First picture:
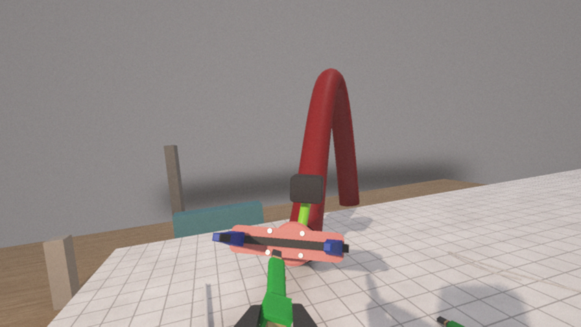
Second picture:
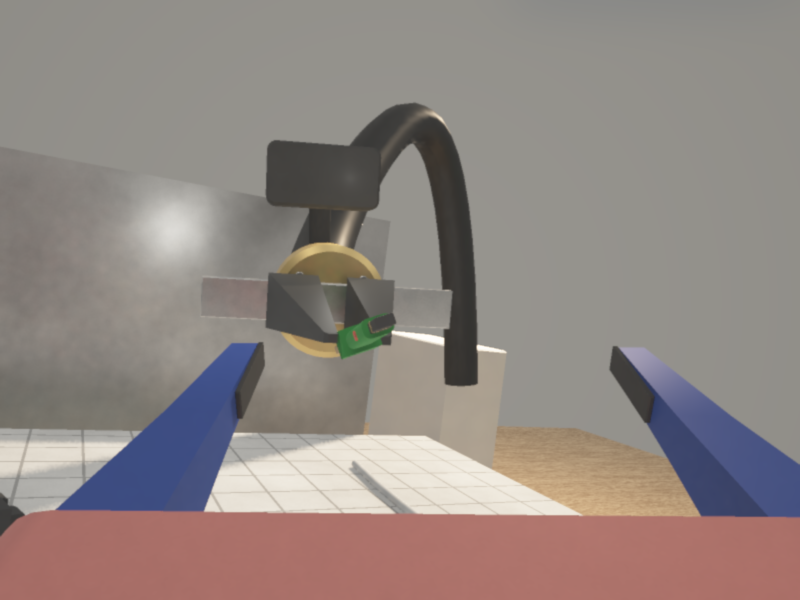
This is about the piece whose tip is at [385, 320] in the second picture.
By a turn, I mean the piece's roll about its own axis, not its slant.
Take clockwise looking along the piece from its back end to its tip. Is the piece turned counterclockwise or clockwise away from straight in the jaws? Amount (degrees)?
clockwise, 21 degrees

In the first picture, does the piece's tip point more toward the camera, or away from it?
away

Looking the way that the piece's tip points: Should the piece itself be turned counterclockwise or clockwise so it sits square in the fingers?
counterclockwise
